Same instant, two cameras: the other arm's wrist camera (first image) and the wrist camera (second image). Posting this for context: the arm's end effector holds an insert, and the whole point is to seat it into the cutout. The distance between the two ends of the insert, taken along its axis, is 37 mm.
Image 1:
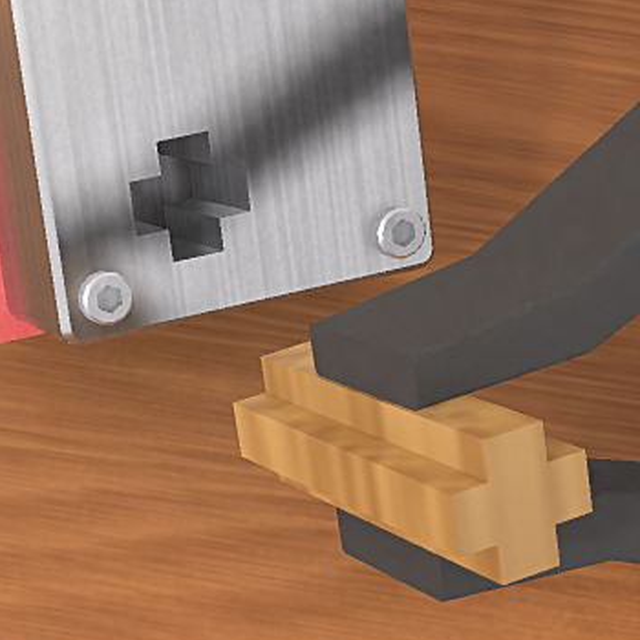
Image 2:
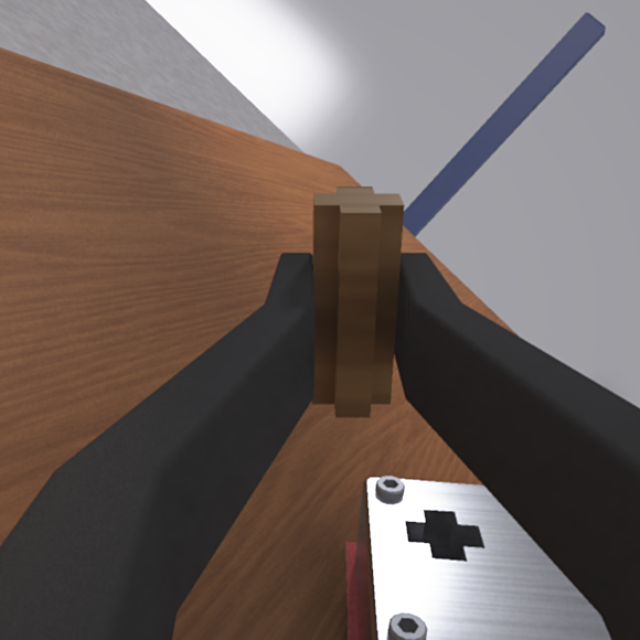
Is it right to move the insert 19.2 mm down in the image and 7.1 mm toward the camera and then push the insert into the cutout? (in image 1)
No. That move goes the wrong way. Swing the insert's tail end 5° toward the camera, pivoting on its tip. Twist it 3° clockwise, as seen from its tail end. Shift the insert 19.2 mm up in the image and 7.1 mm toward the camera. Then push it straight in.
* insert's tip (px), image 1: (295, 410)
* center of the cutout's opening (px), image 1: (190, 196)
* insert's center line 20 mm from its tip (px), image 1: (406, 456)
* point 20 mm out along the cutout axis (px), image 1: (267, 214)
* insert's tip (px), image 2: (350, 395)
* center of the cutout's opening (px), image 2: (443, 533)
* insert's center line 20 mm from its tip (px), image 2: (353, 297)
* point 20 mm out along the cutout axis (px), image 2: (457, 445)
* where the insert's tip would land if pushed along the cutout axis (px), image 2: (339, 516)
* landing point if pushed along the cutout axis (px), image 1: (189, 366)
